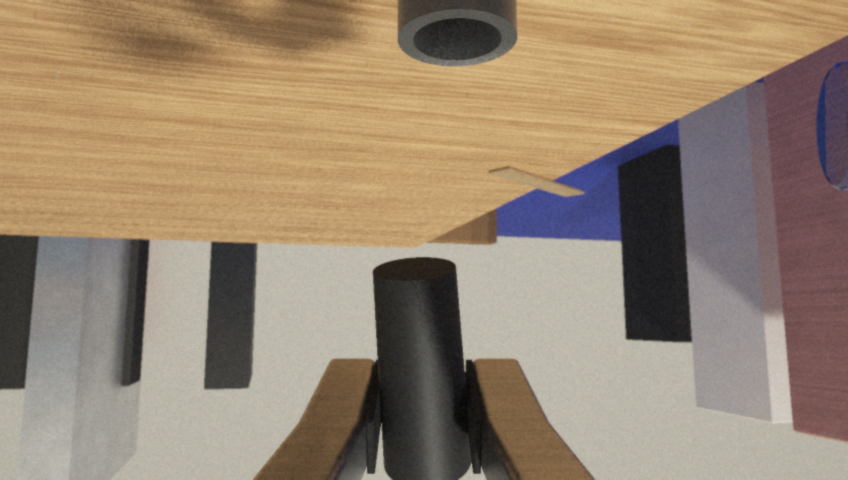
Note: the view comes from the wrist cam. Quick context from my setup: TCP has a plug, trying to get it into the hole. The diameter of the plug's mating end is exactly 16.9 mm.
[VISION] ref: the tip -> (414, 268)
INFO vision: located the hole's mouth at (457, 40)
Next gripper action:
Tilt the plug's rear end 3° to the left and 21° nearer to the camera, pivoting on its tip. Shift the plug 8.4 mm to the right. Then push it straight in.
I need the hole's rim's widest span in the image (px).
88
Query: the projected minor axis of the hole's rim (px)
42
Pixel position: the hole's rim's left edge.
(413, 41)
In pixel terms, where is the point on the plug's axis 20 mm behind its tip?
(421, 366)
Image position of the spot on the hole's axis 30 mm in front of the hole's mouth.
(458, 189)
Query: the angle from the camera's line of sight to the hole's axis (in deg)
63
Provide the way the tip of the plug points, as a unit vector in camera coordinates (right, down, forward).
[-0.06, -0.97, -0.23]
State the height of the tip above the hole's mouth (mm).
45.1
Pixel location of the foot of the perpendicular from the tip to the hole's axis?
(459, 268)
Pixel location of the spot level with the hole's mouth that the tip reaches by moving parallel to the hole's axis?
(414, 41)
